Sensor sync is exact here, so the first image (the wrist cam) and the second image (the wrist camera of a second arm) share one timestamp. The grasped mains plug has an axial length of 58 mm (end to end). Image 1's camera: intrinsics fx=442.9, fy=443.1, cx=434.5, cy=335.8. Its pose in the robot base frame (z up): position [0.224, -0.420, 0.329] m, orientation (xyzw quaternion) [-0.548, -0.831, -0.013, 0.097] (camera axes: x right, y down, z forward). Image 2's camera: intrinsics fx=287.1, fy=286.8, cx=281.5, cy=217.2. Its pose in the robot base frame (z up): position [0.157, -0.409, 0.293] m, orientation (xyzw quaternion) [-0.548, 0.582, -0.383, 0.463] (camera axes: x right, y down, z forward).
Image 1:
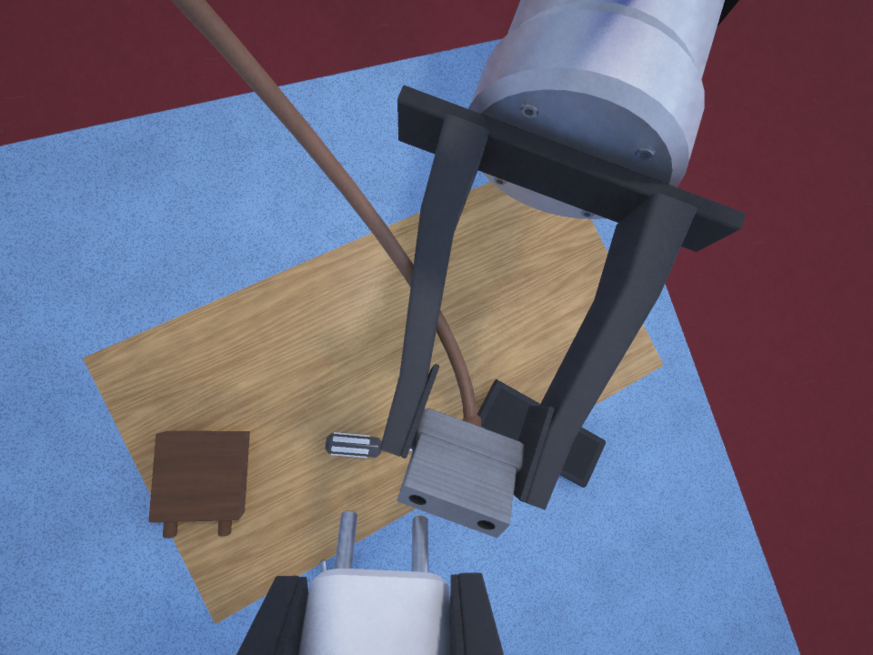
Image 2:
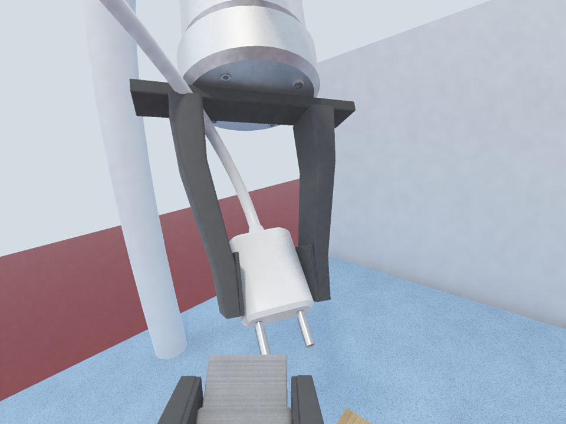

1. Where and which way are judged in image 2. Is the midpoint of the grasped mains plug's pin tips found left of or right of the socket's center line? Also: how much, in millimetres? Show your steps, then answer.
Tip at (289, 352), socket at (248, 357)
Gap along the axis ≈ 3.1 mm
Pushed straight in, it lands at (289, 361)
Its miss has a component of 40.4 px right
Scale that way ≈ 2.53 px/mm
Offset = 40.4 / 2.53 = 16.0 mm
Answer: right, 16.0 mm
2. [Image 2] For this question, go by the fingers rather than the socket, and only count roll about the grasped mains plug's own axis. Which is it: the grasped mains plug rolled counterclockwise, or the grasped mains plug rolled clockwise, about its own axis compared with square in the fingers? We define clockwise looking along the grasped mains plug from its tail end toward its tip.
clockwise
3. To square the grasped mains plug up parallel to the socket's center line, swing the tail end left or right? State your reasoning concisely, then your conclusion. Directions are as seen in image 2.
Tip at (289, 352)
50 mm back along its center line: (261, 250)
If it were straight, that would be at (287, 247)
The difference has a component of 25.4 px left
At about 1.95 px/mm, that's 25.4 / 1.95 = 13.0 mm
Its tail end leans asin(13.0 / 50) = 15° that way, so its tip points right
Answer: right
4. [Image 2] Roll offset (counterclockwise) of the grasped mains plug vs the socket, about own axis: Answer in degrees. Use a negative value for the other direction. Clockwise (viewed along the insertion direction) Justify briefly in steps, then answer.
Across its tip, its midline runs from (261, 360) to (315, 345)
Matched to the socket, that would run from (261, 361) to (315, 344)
So it's rolled about 2° counterclockwise
Answer: 2
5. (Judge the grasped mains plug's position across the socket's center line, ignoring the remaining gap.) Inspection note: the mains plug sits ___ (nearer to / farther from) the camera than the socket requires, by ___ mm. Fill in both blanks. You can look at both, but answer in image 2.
Farther from, 8.0 mm
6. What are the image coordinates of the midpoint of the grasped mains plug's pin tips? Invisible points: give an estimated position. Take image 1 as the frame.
(385, 515)
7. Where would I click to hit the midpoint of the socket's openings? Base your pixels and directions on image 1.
(451, 512)
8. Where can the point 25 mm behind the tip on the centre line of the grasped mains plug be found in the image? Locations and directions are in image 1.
(378, 625)
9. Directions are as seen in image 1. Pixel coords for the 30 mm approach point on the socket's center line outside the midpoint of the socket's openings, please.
(422, 646)
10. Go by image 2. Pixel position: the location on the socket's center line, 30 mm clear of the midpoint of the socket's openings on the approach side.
(253, 283)
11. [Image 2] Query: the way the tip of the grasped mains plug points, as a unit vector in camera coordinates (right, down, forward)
[0.27, 0.78, -0.56]
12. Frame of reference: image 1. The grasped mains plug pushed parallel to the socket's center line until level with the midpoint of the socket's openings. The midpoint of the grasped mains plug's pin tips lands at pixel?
(388, 504)
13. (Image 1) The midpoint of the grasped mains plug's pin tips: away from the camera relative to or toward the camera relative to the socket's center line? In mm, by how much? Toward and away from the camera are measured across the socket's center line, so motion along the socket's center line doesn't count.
away, 6.5 mm
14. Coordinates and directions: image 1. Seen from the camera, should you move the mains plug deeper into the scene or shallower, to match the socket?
Shallower
